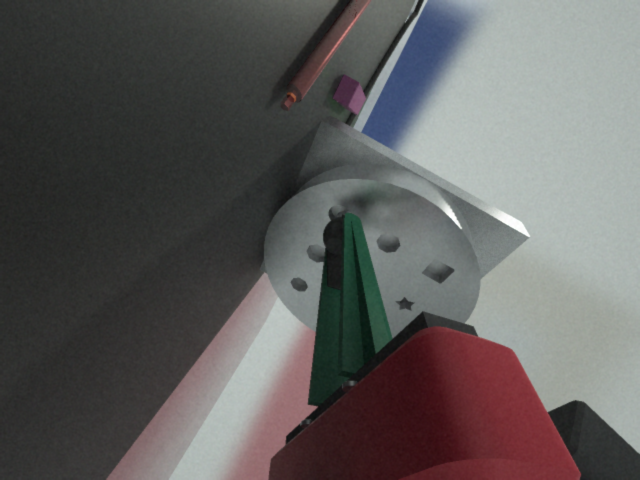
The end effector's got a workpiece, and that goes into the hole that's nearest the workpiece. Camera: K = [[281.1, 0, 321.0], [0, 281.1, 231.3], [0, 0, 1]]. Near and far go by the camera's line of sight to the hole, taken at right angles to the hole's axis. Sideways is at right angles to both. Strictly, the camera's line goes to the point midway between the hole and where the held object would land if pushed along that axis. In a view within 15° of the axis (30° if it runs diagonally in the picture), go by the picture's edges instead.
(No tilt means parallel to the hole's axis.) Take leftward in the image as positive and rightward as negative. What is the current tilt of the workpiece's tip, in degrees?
4°
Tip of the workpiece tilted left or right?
Left
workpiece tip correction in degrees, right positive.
4
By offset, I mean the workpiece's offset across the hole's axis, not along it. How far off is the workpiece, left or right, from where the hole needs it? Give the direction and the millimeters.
5 mm right
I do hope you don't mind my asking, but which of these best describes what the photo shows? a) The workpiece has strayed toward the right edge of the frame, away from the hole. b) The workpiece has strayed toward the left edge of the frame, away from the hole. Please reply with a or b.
a
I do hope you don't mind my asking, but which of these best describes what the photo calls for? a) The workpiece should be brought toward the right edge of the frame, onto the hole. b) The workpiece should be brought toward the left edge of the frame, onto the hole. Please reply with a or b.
b
